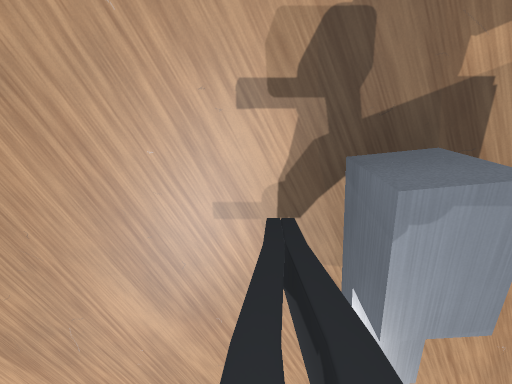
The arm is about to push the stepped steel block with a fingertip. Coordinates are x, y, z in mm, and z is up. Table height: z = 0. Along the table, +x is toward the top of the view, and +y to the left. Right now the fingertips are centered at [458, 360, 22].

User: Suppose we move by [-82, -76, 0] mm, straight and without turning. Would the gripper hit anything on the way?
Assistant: Yes.
